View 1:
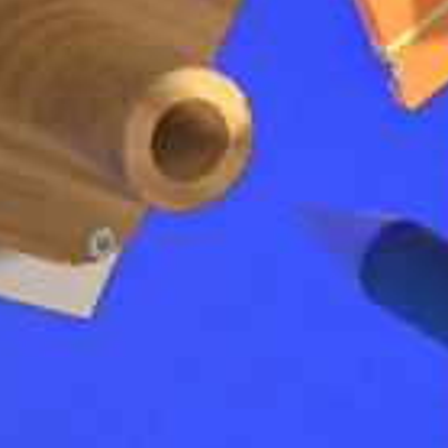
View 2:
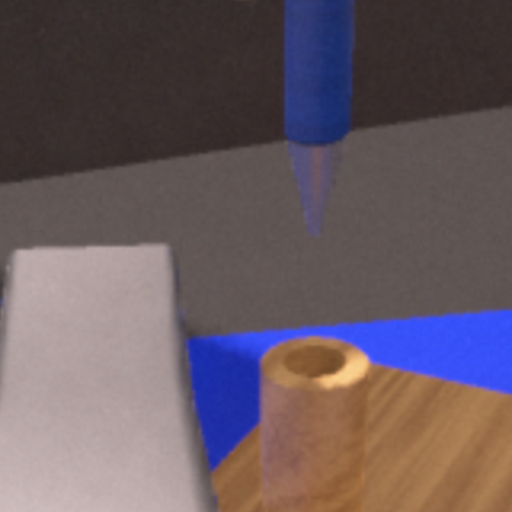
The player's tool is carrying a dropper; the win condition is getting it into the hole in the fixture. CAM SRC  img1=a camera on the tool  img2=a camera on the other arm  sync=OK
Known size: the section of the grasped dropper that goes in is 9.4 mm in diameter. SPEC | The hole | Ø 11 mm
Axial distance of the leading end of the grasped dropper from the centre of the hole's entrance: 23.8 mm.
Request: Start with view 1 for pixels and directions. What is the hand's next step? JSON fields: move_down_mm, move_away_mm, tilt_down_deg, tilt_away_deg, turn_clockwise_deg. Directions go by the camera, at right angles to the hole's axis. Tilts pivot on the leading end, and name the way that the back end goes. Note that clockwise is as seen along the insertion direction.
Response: {"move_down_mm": -0.2, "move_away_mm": -0.2, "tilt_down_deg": 0, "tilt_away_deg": 0, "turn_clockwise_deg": 0}
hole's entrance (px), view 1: [190, 141]
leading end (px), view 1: [302, 208]
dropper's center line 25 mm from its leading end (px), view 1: [444, 290]
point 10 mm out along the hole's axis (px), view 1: [235, 167]
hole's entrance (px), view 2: [314, 361]
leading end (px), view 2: [315, 233]
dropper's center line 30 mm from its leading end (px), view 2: [318, 46]
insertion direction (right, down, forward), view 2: [0.08, 0.84, 0.53]
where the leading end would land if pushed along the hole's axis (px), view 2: [312, 361]
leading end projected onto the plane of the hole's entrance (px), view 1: [190, 143]
